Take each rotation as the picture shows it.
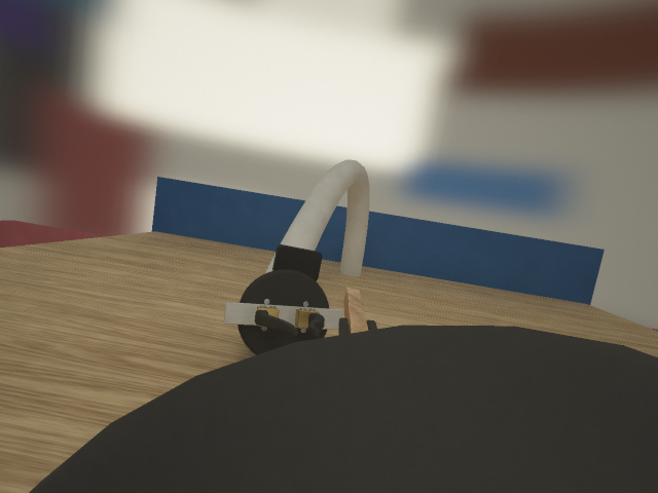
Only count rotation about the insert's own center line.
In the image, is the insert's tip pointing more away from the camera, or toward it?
away
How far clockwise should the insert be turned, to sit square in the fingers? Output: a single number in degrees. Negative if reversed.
-9
